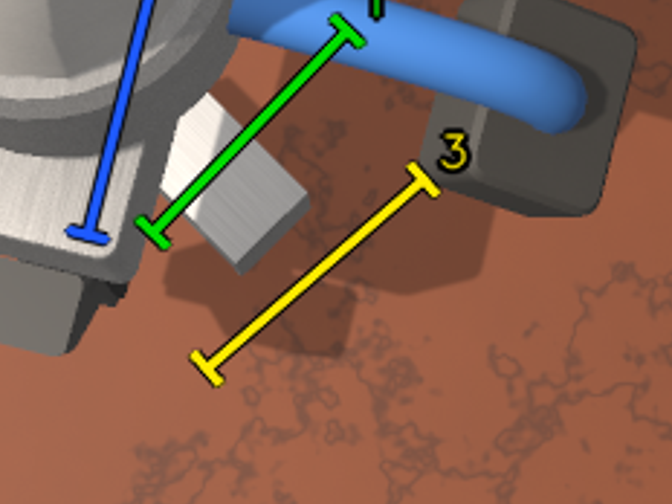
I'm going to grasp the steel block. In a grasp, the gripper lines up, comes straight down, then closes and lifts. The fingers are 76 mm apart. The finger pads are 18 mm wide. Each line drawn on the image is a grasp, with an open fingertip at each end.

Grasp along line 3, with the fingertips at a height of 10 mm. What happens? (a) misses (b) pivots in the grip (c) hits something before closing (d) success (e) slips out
a
